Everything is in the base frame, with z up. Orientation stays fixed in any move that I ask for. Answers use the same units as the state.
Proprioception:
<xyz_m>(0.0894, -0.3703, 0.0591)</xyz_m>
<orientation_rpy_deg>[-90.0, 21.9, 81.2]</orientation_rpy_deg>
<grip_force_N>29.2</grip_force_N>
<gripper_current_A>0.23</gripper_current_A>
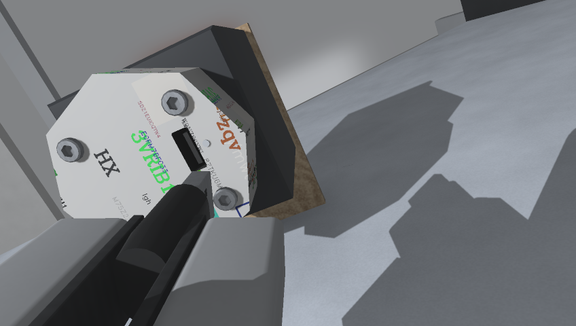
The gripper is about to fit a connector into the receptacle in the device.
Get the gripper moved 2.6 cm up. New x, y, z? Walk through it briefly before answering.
Now at (0.0894, -0.3703, 0.0591)
Move by (0.0000, 0.0000, 0.0260)
x: 0.0894 + 0.0000 = 0.0894
y: -0.3703 + 0.0000 = -0.3703
z: 0.0591 + 0.0260 = 0.0851
So: (0.0894, -0.3703, 0.0851)
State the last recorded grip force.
29.2 N
